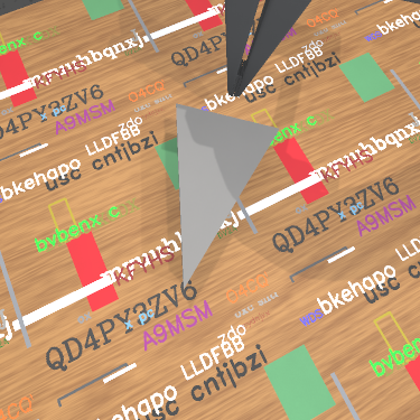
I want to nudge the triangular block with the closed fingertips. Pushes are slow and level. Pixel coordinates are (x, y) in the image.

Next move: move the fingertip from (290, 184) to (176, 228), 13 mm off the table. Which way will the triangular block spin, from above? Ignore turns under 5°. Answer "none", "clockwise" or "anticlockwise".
clockwise
